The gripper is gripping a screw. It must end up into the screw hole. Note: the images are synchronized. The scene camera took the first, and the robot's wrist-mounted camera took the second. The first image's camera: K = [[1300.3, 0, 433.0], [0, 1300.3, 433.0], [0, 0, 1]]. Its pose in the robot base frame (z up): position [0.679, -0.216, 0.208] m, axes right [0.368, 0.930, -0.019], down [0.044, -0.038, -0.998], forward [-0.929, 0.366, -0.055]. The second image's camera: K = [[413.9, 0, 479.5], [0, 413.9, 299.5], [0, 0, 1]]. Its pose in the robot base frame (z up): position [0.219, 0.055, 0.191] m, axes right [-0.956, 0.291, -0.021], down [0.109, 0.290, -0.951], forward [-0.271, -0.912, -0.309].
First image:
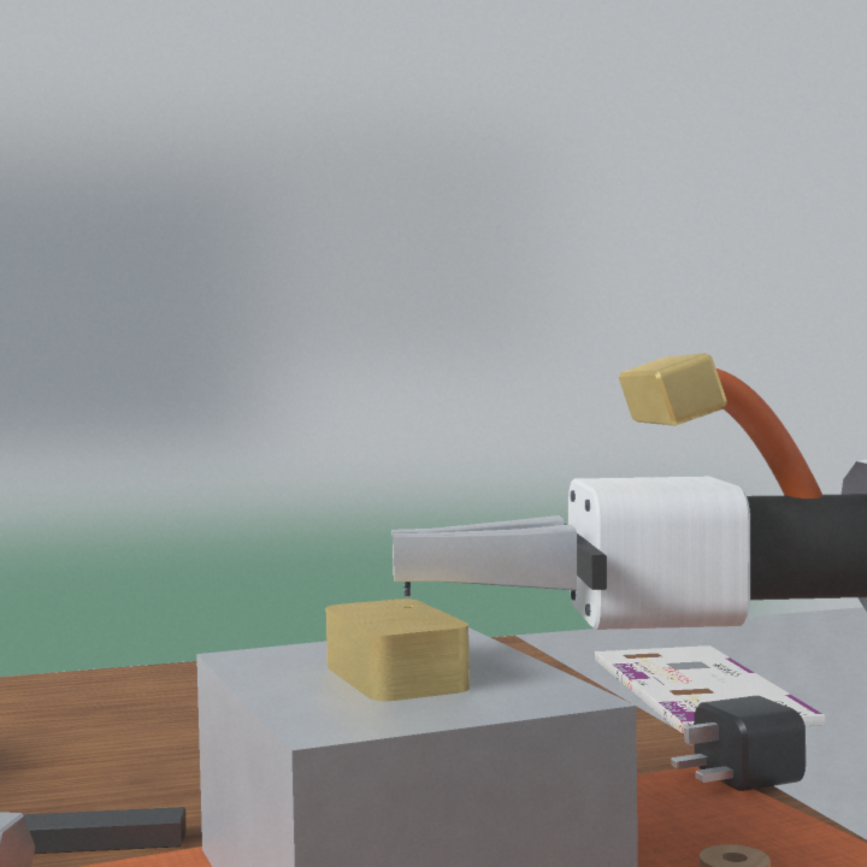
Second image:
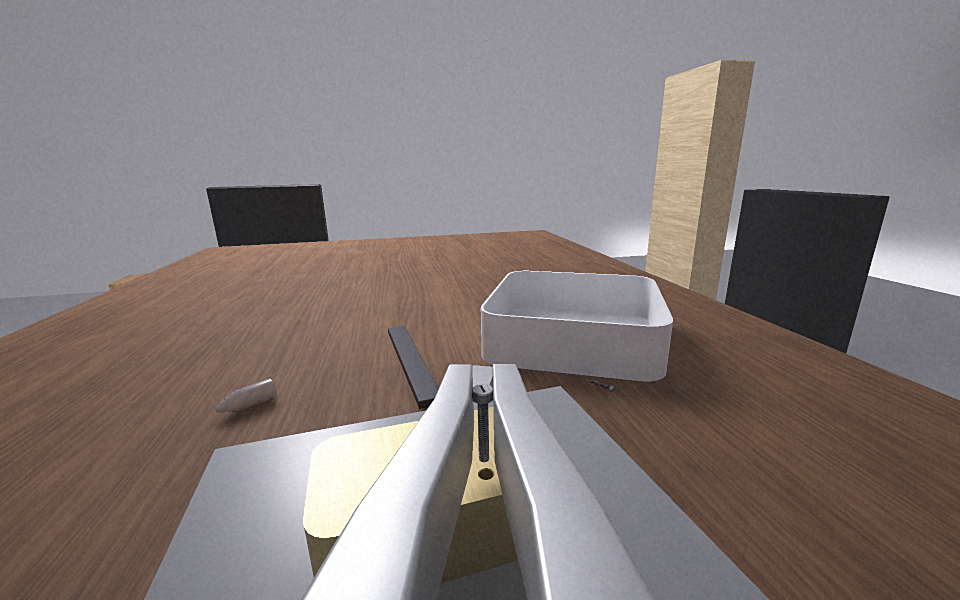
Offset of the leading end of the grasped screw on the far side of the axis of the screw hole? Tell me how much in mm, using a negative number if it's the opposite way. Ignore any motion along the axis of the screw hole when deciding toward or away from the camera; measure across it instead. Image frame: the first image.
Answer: -0.5
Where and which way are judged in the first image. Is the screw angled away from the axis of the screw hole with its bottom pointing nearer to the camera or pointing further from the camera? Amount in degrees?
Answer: 0°
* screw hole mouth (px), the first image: x=409, y=607
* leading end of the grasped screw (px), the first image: x=407, y=596
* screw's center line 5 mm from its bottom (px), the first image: x=407, y=584
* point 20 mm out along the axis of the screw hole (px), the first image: x=408, y=558
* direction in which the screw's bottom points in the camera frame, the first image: [0.02, 1.00, 0.05]
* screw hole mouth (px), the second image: x=486, y=473
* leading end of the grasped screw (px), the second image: x=484, y=459
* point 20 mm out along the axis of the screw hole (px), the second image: x=484, y=411
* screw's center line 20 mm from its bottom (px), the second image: x=482, y=395
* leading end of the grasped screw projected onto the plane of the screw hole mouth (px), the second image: x=484, y=472
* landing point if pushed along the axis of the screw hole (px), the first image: x=407, y=607
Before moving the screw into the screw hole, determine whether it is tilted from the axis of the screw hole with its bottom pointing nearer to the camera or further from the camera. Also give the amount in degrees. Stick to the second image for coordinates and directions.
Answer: 0°
